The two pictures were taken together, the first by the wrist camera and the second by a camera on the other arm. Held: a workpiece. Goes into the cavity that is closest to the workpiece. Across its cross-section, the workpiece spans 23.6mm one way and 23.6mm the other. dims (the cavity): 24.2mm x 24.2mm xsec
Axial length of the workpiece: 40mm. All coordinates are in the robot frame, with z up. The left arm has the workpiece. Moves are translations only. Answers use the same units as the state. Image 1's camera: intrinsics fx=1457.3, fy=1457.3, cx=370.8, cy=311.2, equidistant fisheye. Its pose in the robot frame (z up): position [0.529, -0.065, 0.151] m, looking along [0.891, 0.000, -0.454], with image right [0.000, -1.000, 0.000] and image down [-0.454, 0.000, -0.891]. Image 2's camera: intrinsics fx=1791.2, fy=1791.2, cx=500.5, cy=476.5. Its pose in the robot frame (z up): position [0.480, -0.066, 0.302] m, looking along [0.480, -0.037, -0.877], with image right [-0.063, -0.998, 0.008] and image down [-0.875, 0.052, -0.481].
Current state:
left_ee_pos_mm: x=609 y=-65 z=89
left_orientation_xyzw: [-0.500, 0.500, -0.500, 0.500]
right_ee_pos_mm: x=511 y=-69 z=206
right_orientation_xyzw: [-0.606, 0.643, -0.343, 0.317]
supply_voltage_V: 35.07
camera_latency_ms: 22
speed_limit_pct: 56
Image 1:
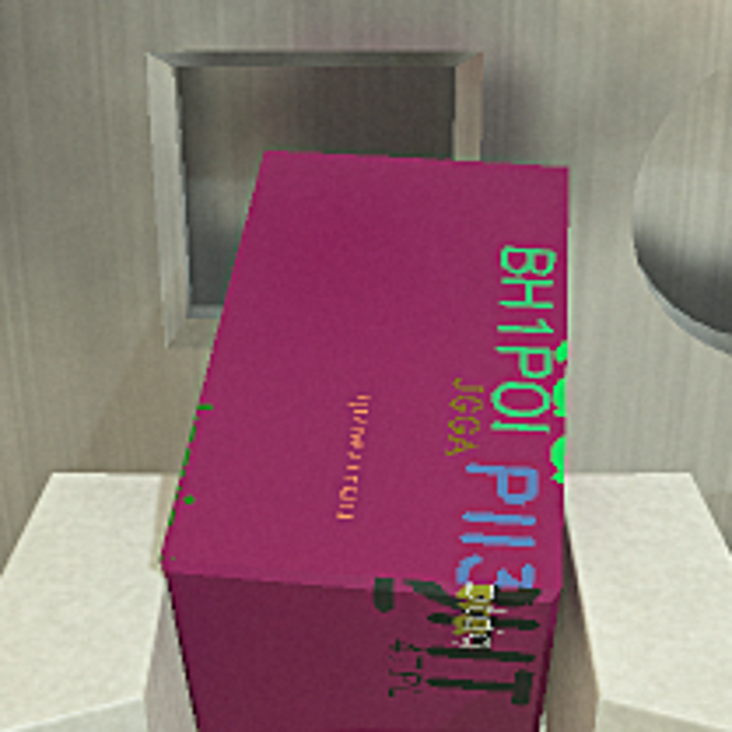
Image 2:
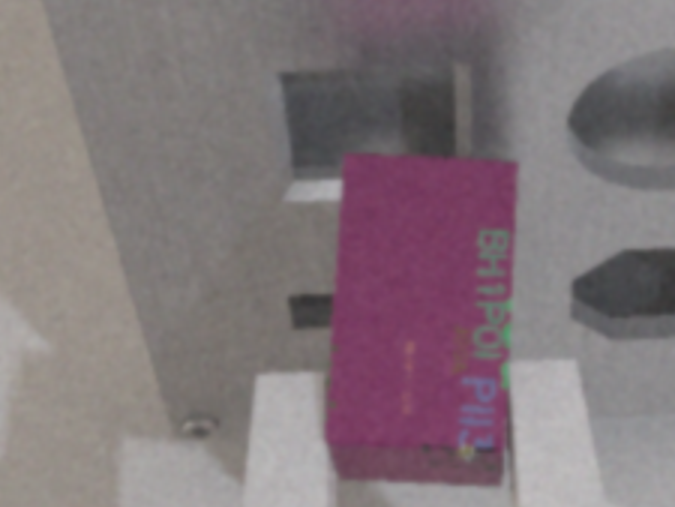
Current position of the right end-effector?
x=511 y=-69 z=206

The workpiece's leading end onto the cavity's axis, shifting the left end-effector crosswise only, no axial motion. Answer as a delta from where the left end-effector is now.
x=0 y=8 z=2
